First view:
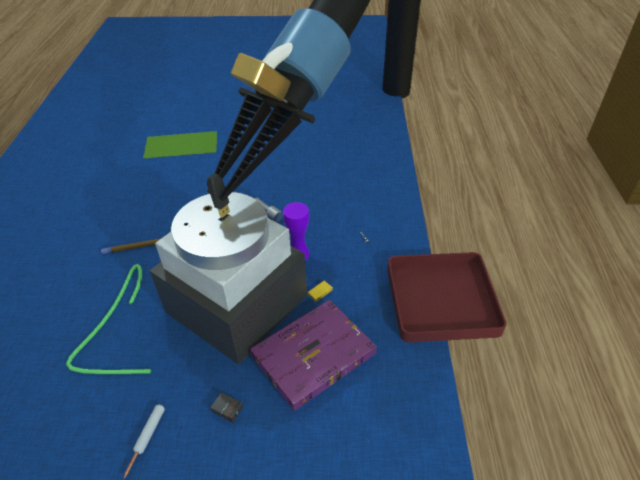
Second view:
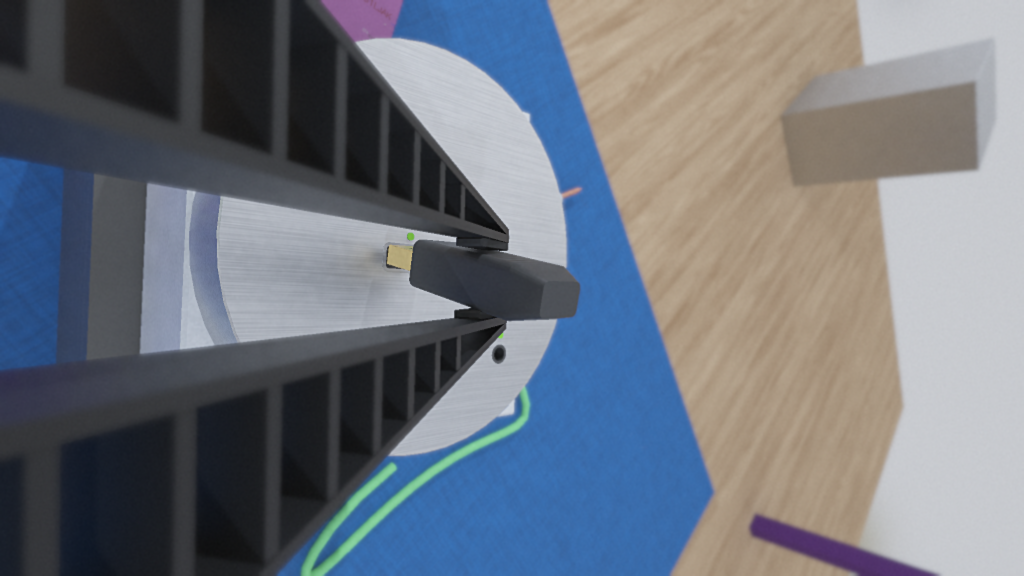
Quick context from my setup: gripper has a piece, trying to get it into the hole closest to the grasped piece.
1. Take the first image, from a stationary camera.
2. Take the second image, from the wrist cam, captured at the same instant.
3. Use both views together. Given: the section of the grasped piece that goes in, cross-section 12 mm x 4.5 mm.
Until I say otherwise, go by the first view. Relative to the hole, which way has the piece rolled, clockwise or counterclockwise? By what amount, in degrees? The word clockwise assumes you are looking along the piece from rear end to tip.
counterclockwise, 1 deg
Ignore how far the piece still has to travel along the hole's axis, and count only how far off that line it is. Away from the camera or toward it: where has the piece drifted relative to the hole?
Away from it
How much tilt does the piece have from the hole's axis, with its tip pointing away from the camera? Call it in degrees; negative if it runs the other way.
-8
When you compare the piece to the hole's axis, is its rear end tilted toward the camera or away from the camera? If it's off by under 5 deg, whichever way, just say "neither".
away
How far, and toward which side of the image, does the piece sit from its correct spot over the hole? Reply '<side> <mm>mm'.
right 2.1mm
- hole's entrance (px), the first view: (223, 217)
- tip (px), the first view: (225, 214)
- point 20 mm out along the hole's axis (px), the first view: (220, 203)
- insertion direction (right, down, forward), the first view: [0.01, 0.71, 0.71]
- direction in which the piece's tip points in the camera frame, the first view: [0.14, 0.77, 0.63]
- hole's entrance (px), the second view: (409, 258)
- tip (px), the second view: (409, 255)
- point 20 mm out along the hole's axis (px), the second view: (460, 258)
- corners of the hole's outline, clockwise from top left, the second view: (386, 245), (431, 250), (430, 271), (385, 268)
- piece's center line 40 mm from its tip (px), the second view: (526, 289)
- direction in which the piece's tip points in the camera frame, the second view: [-0.66, -0.21, 0.72]
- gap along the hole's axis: 3.4 mm
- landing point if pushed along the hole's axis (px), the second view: (401, 255)
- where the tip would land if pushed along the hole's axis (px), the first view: (225, 216)
